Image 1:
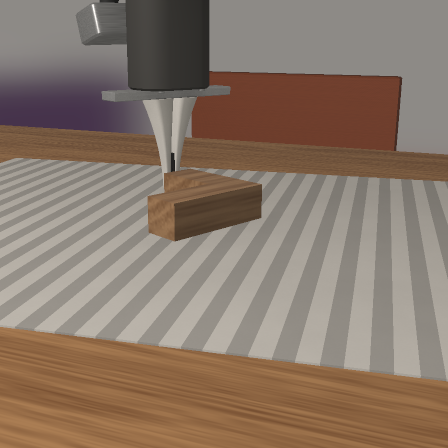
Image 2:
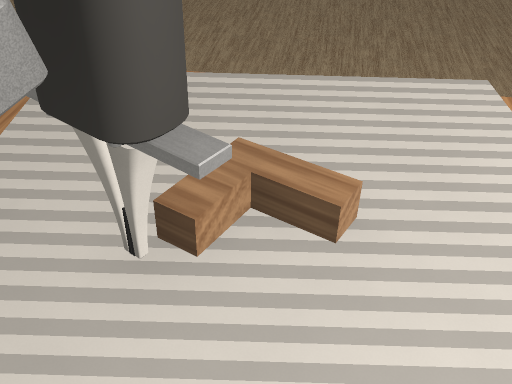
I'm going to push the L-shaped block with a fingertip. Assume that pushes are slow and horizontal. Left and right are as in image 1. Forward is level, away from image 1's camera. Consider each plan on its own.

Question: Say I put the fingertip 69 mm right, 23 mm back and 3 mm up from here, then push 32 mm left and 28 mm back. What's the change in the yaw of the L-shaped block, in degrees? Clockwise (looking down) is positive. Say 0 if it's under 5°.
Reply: 0

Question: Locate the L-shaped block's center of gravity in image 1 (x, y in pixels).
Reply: (203, 201)

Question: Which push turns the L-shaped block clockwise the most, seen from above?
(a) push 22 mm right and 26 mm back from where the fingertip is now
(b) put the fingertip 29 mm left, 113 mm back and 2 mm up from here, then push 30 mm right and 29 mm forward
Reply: (a)

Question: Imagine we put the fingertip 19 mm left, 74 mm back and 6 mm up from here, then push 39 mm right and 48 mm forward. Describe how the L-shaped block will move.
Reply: It slides, and turns clockwise by about 25° (seen from above).

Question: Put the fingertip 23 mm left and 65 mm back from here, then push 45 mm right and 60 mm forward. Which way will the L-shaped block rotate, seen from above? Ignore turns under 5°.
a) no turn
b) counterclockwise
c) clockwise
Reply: c
